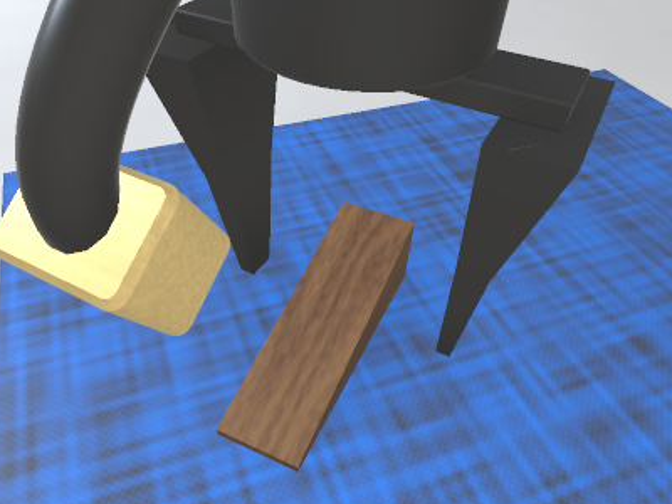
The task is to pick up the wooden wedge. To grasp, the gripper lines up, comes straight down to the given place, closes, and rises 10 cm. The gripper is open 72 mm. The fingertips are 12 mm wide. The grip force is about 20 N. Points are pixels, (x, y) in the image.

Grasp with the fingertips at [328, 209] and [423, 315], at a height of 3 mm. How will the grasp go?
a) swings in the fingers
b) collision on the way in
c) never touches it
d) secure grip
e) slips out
e
